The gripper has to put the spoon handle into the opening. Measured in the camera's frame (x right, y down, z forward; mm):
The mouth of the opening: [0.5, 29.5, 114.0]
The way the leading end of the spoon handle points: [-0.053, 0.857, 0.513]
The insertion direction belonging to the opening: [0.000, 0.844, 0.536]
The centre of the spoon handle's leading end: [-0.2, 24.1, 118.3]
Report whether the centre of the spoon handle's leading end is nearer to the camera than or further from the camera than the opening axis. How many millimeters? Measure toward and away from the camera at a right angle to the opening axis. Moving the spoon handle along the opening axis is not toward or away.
Further, 6.5 mm
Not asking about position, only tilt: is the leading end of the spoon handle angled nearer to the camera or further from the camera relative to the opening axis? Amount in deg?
Nearer, 2°
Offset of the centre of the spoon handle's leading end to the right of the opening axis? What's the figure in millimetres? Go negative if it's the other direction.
-0.6
